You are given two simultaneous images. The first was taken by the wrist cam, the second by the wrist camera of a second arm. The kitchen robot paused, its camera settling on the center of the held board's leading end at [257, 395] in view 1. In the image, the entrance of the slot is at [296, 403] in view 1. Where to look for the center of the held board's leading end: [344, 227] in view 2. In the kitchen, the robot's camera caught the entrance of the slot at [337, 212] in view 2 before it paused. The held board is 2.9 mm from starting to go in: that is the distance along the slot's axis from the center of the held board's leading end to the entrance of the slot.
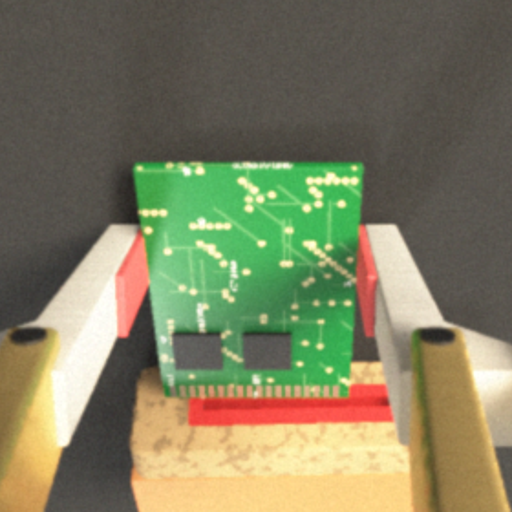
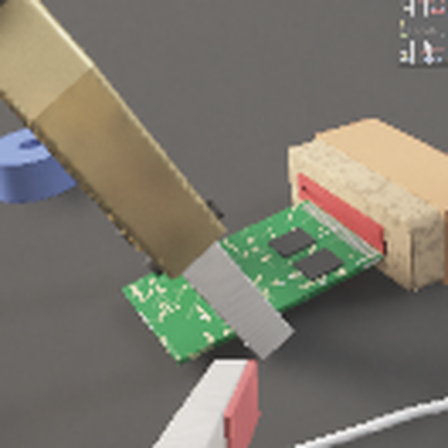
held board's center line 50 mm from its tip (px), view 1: [250, 211]
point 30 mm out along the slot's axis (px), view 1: [297, 317]
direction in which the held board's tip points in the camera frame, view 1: [0.00, 0.82, 0.57]
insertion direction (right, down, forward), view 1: [0.00, 0.75, 0.66]
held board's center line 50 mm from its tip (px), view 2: [183, 307]
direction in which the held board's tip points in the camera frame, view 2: [0.81, -0.43, 0.40]
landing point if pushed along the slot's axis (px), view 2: [353, 224]
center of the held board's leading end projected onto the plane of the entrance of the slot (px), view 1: [257, 402]
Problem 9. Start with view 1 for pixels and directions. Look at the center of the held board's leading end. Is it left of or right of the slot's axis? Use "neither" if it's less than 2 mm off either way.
left
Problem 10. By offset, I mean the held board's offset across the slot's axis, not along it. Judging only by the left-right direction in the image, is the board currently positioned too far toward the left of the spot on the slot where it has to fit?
Yes
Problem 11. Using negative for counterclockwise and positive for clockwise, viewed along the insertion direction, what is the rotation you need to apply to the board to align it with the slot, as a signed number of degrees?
-2°
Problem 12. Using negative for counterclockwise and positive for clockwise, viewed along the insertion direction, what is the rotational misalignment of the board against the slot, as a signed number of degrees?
+2°
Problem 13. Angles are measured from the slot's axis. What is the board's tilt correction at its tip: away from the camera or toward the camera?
The tip needs 7° away from the camera.
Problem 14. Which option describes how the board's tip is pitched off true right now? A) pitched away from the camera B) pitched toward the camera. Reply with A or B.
B
